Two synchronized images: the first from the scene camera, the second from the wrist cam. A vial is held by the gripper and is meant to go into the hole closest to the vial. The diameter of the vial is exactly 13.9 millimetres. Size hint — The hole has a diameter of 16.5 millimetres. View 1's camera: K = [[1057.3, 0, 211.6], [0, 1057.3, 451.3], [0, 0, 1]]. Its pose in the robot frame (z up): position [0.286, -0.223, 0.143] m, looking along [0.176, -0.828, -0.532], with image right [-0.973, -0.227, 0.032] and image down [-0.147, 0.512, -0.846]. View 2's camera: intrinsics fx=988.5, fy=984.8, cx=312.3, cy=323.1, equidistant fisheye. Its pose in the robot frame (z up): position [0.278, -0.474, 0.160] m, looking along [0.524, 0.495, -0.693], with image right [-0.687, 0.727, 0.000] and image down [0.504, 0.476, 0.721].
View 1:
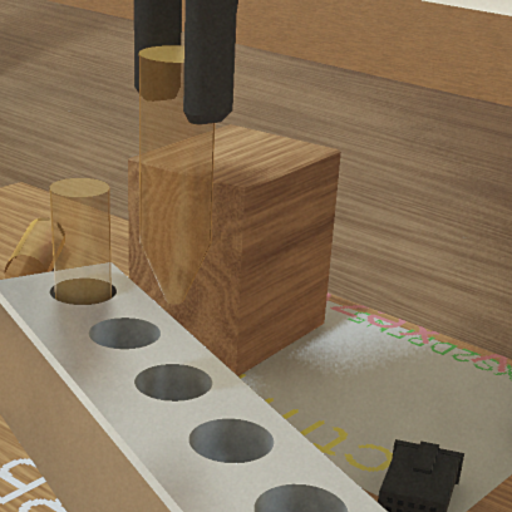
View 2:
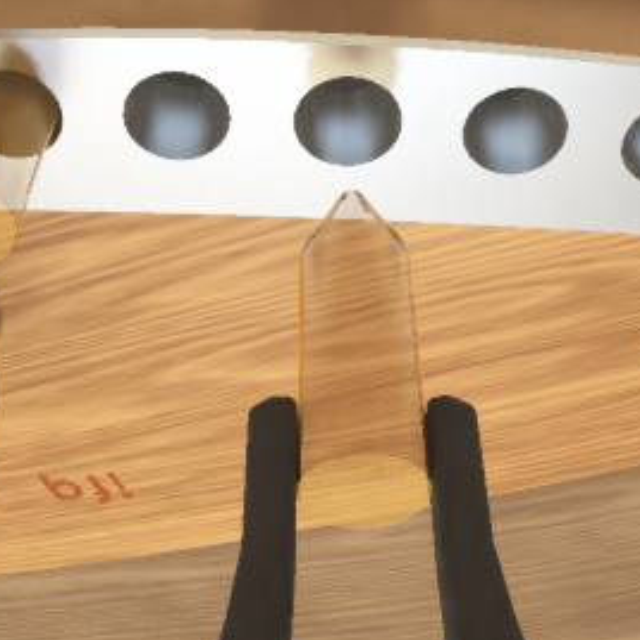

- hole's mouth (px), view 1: (173, 382)
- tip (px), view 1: (174, 300)
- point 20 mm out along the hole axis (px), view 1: (174, 294)
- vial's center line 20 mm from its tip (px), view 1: (176, 204)
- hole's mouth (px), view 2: (347, 122)
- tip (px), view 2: (351, 199)
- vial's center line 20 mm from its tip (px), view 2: (356, 303)
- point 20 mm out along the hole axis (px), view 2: (351, 206)
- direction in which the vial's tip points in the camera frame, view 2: [0.00, -0.72, 0.69]
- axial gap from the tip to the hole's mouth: 19 mm
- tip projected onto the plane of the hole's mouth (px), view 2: (347, 122)
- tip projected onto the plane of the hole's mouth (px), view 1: (173, 382)

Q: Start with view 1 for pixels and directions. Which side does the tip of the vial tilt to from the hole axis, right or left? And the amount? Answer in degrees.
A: 0°
